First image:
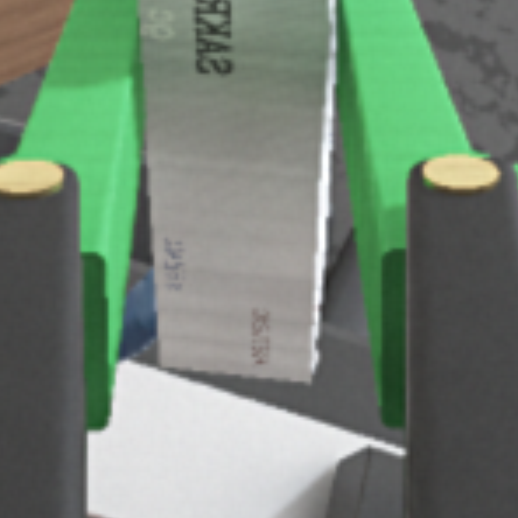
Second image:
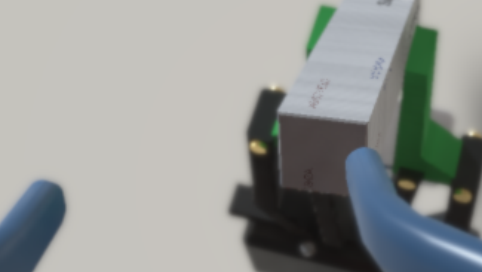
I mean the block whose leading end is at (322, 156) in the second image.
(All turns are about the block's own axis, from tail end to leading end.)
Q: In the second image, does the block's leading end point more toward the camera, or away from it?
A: toward
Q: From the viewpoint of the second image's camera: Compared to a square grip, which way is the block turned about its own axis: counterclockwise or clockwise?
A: counterclockwise
